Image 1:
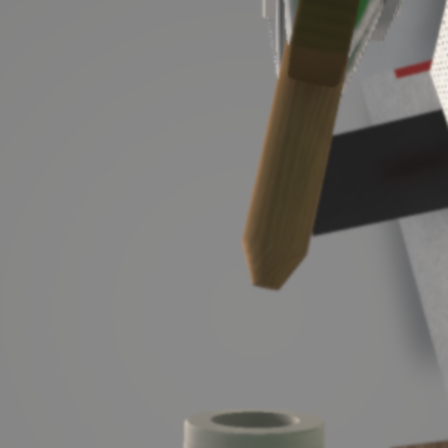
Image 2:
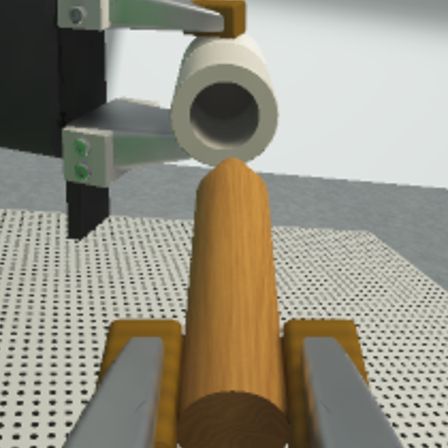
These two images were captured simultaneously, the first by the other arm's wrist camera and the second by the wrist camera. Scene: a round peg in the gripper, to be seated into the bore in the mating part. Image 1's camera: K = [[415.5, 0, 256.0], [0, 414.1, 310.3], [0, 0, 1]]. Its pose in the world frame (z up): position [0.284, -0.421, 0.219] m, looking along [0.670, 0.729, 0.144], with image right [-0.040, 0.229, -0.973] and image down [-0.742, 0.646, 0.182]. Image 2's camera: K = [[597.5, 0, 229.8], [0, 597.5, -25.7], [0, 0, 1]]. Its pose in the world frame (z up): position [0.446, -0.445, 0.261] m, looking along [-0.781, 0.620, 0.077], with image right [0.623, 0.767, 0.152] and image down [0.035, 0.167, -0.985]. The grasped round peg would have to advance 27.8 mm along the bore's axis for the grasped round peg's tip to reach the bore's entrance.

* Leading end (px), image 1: (265, 287)
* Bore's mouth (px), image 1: (254, 419)
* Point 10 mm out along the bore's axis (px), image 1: (255, 370)
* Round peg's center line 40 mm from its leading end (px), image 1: (303, 111)
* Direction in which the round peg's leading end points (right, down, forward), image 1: [-0.21, 0.98, -0.06]
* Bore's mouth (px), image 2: (224, 115)
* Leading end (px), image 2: (232, 169)
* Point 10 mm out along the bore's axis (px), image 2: (224, 130)
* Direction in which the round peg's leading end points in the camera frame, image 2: [0.00, -0.31, 0.95]
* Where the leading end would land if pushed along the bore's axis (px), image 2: (229, 123)
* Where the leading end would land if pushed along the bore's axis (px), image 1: (264, 418)
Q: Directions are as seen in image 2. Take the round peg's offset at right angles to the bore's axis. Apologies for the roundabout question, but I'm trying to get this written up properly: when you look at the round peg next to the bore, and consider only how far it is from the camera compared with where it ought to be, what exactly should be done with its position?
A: Move it closer to the camera
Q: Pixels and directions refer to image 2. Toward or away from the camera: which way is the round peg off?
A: Away from the camera
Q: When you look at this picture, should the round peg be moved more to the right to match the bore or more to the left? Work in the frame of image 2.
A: left
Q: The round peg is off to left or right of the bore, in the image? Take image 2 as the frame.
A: Right
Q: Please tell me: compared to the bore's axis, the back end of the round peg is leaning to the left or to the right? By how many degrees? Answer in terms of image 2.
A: Left, 2°
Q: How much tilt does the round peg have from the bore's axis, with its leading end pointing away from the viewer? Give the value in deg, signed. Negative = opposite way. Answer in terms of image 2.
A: -12
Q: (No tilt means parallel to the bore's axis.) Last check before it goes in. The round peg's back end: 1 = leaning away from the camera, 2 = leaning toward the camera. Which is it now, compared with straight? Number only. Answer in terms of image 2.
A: 1
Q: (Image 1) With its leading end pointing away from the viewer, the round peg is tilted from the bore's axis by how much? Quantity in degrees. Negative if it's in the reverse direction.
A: 1
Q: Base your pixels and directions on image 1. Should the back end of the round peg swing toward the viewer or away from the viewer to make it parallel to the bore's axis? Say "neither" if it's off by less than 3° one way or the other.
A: neither
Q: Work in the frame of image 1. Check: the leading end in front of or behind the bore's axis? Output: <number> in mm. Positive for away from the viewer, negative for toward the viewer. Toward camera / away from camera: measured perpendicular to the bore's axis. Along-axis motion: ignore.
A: 1
